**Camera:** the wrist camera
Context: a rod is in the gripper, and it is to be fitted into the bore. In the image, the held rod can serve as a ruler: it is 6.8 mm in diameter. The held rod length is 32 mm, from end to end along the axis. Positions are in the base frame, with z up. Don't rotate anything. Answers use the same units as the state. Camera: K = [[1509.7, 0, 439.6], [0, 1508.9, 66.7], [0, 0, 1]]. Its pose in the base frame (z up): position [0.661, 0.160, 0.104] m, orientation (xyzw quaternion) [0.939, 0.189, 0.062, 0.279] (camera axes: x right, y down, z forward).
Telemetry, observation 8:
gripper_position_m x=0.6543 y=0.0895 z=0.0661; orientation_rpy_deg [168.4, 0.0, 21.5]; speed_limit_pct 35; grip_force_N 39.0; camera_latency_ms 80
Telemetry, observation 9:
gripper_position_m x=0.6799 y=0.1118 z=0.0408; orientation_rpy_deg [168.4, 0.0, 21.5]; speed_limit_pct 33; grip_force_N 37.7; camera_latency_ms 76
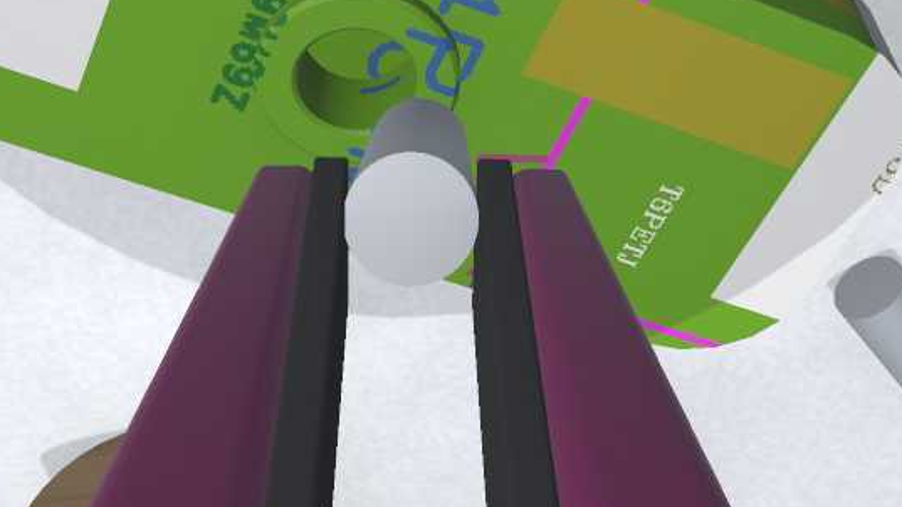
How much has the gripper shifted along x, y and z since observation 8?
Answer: x=0.0256 y=0.0223 z=-0.0253

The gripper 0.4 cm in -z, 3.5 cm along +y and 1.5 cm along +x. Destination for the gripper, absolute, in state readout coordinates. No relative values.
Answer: x=0.6949 y=0.1468 z=0.0368
